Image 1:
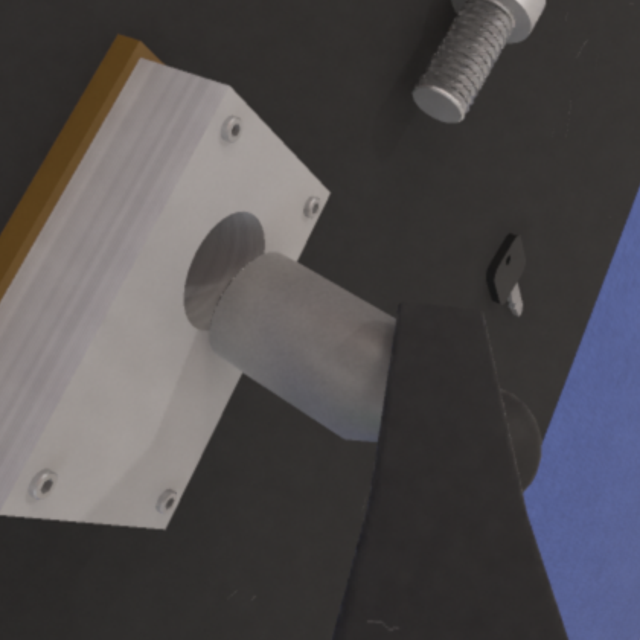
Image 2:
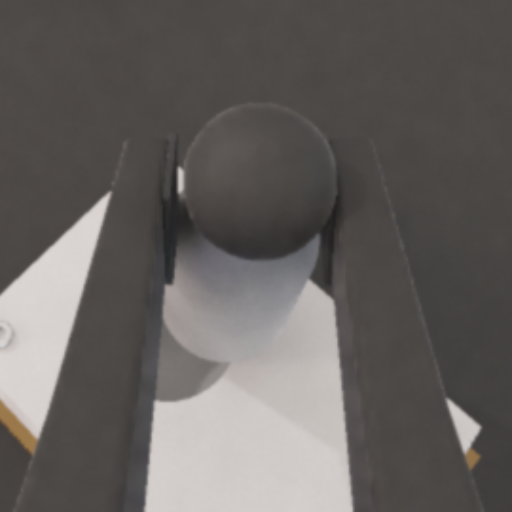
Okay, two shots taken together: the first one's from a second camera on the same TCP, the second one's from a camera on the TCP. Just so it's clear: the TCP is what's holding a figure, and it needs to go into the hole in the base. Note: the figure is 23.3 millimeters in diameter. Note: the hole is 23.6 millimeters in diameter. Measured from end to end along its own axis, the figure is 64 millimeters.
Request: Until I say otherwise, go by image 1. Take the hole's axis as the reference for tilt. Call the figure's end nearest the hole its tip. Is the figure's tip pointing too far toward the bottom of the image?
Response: No
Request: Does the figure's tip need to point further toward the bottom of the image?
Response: Yes
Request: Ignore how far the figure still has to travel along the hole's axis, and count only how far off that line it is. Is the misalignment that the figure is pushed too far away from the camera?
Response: Yes
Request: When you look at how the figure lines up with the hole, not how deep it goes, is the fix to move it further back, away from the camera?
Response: No
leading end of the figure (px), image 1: [250, 304]
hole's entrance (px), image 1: [226, 271]
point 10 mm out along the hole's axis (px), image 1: [269, 289]
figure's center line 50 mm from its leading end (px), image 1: [464, 435]
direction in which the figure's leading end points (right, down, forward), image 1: [-0.82, -0.41, 0.39]
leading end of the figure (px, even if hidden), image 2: [225, 293]
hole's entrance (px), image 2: [170, 330]
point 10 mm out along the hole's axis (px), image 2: [167, 310]
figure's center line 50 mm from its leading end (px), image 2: [256, 190]
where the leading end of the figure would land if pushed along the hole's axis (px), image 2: [225, 297]
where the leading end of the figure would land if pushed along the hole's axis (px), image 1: [243, 301]
